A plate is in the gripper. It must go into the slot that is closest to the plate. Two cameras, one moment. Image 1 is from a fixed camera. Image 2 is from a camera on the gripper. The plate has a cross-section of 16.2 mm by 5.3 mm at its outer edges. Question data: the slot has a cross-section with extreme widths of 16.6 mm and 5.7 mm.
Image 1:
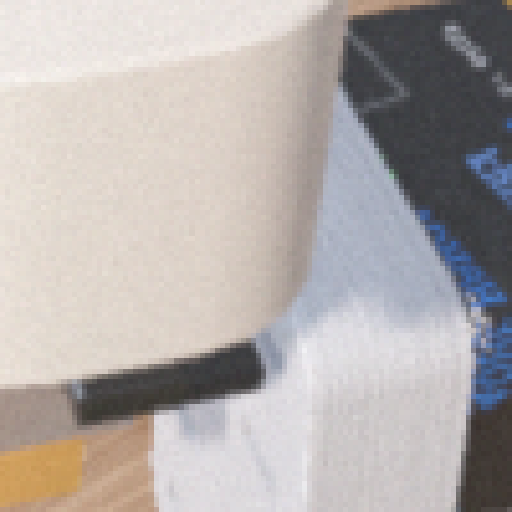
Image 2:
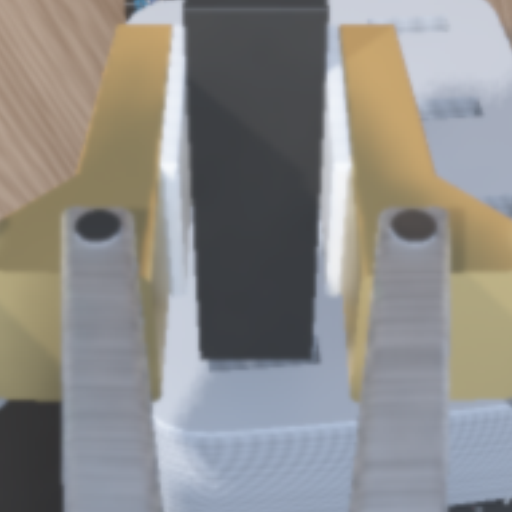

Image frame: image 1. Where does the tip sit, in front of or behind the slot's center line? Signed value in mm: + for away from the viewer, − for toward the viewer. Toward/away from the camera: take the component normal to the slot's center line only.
-1.9
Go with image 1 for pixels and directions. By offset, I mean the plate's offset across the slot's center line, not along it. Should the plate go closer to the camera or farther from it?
Farther
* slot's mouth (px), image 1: (265, 339)
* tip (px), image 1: (248, 342)
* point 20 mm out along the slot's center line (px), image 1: (144, 363)
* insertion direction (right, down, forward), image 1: [0.97, -0.19, 0.13]
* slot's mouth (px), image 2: (263, 353)
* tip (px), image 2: (255, 347)
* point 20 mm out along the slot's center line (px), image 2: (264, 262)
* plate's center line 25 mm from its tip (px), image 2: (255, 228)
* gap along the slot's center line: 3.3 mm
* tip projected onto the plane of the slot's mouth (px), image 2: (255, 361)
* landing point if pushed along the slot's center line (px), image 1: (268, 338)
